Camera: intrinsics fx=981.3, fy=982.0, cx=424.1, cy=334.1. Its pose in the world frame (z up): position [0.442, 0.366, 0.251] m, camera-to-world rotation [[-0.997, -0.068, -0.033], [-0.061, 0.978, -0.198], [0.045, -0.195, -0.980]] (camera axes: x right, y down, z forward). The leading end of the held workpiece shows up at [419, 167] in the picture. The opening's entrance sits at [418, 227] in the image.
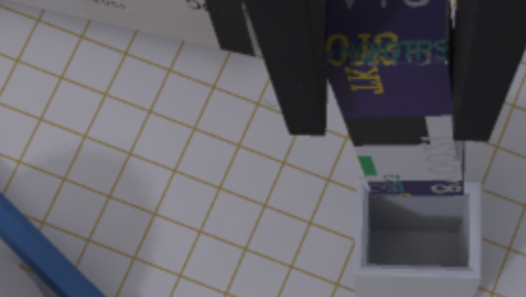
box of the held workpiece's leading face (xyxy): [373, 138, 464, 197]
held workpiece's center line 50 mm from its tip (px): [390, 42]
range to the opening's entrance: 22.8 cm
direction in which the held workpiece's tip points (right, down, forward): [0.08, 0.22, 0.97]
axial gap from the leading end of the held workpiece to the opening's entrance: 28.9 mm
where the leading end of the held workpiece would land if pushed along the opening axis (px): [414, 213]
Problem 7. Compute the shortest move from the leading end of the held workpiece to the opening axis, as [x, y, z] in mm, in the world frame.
[-1.3, 3.3, 0.0]
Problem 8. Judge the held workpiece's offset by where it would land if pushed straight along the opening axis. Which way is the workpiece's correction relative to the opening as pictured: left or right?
Right
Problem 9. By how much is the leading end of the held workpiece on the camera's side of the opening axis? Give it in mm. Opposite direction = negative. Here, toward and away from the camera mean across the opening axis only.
-3.2
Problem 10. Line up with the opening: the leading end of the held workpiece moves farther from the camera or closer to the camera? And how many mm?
closer, 3.2 mm
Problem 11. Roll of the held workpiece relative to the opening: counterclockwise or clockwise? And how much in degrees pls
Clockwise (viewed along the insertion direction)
0.0°
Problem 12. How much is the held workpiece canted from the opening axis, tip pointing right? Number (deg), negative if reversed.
7.5
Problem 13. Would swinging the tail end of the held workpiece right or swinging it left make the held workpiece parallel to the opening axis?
right
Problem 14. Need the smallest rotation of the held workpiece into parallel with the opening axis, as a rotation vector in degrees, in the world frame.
[-1, -7, 0]
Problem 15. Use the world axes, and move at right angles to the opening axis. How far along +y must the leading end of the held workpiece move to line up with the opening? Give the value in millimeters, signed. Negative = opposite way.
3.3
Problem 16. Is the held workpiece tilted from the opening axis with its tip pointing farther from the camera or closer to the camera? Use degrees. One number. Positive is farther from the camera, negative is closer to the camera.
-0.4
